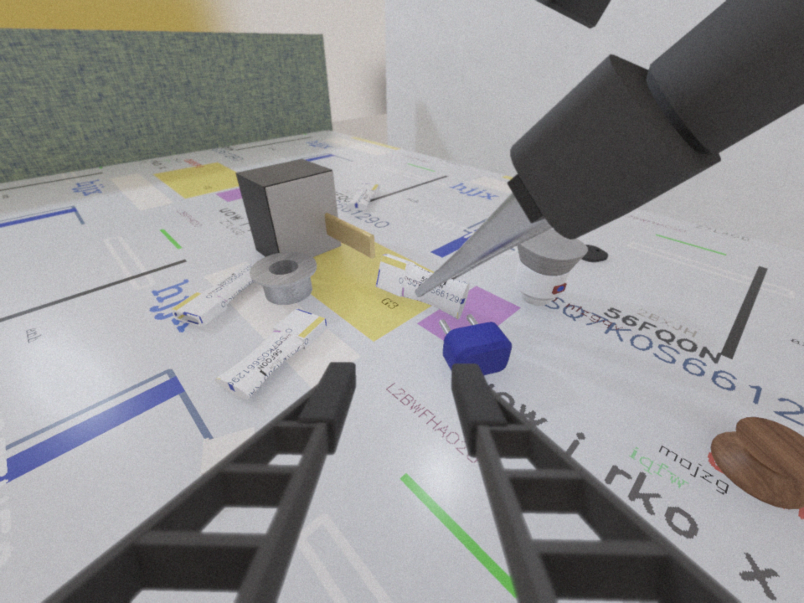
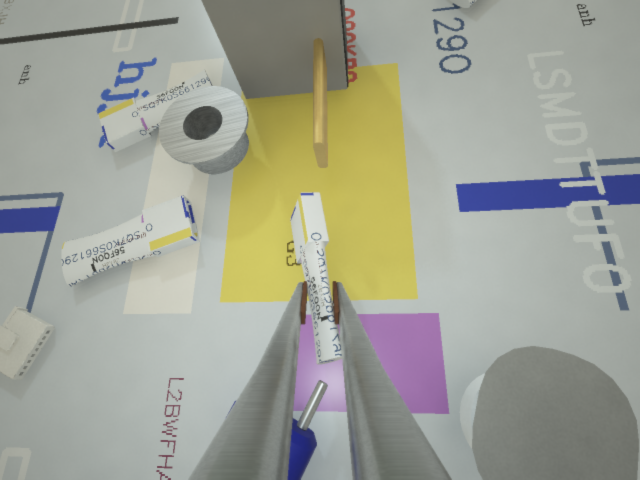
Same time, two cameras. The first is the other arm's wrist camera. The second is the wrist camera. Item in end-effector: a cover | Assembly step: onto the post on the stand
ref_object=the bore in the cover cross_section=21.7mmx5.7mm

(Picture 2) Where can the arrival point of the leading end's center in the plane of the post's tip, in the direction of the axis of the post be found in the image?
(304, 167)
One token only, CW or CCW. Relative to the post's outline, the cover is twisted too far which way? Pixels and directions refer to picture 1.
CW
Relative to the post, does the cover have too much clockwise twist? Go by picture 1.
Yes.
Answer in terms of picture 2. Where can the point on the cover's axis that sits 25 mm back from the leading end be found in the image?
(312, 256)
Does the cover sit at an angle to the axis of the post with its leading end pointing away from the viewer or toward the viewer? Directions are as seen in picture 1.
Toward
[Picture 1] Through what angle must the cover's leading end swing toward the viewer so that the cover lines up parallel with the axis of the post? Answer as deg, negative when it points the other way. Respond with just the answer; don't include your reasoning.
-6.9
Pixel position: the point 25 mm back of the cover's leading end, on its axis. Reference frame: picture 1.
(409, 280)
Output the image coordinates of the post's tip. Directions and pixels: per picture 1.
(372, 246)
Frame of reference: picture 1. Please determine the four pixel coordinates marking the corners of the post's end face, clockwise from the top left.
(369, 235), (374, 234), (375, 257), (370, 259)
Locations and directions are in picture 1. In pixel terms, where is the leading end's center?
(382, 270)
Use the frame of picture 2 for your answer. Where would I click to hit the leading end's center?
(304, 206)
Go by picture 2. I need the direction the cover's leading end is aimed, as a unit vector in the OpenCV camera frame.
[-0.16, -0.91, 0.37]
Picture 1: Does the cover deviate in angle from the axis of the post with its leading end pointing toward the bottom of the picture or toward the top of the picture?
Down
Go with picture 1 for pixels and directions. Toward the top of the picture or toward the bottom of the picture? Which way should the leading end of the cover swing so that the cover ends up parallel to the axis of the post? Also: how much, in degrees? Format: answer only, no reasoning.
6.5 deg up
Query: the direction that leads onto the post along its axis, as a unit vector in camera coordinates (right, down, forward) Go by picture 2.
[0.00, -0.94, 0.35]
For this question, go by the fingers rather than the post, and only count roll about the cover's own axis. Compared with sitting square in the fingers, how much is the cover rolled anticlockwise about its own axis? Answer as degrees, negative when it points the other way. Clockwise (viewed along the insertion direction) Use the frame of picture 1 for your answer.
-14.4
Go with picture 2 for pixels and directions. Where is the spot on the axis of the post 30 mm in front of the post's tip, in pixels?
(320, 216)
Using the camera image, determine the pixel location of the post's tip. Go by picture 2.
(320, 156)
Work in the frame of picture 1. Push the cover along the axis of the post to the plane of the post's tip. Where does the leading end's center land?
(364, 260)
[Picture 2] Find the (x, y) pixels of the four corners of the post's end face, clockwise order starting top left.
(312, 143), (323, 142), (328, 167), (318, 168)
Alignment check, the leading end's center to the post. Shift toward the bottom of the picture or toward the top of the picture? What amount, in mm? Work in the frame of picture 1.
12.4 mm up
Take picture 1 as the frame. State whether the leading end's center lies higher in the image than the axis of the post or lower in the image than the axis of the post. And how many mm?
12.4 mm lower
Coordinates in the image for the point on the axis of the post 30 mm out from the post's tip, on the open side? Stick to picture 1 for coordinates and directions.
(399, 260)
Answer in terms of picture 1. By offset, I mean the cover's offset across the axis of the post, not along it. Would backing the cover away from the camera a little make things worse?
No
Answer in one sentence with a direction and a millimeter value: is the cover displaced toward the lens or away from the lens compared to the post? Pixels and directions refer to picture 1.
It is displaced 1.0 mm toward the lens.
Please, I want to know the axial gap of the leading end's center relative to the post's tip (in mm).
20.5
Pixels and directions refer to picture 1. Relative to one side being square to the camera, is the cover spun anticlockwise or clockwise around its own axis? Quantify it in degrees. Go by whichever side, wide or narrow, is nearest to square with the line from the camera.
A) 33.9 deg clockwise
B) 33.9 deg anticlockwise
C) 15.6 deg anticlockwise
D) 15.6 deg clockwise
C
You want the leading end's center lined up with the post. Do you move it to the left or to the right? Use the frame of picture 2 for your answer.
Right
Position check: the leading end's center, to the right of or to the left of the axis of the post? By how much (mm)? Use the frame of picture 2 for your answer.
7.4 mm left
